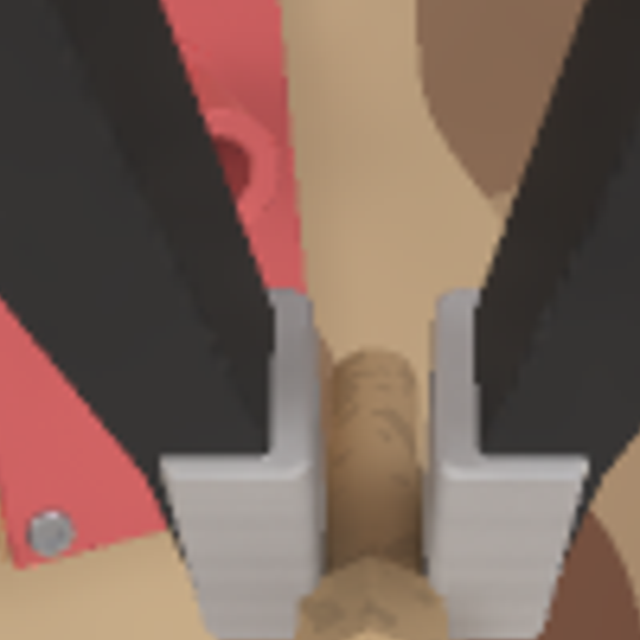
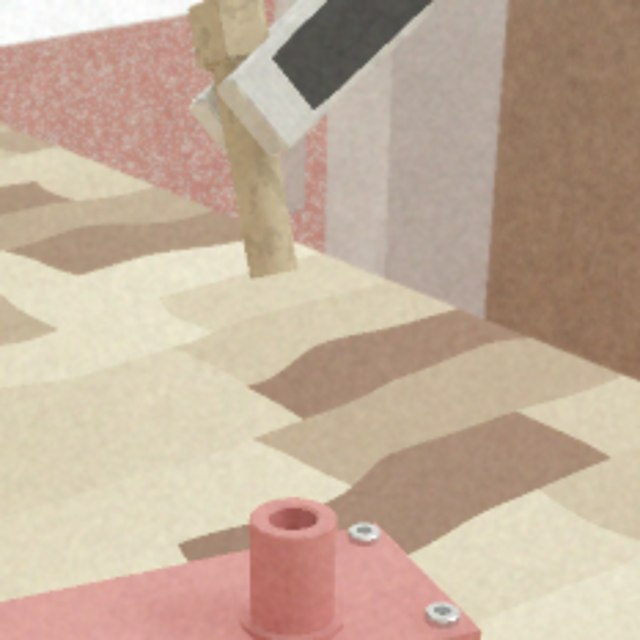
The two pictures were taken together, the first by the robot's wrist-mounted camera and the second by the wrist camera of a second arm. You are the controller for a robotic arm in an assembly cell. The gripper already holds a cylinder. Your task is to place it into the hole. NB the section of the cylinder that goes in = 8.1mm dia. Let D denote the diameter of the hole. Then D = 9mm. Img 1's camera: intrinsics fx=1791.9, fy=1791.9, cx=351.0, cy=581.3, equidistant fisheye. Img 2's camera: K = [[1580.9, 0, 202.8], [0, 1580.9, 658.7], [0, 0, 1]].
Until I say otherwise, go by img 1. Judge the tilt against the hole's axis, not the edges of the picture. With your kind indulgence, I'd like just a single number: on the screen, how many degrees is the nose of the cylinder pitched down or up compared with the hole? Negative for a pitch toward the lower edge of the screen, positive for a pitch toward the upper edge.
+4°
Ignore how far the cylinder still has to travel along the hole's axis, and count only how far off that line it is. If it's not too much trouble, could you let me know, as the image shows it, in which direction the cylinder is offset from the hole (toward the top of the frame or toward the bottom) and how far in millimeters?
Toward the bottom of the frame, 3.8 mm
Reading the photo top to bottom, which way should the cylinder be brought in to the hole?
Toward the top
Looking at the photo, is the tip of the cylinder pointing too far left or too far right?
It's pointing too far right.
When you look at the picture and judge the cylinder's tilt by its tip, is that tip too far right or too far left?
The tip is too far right.
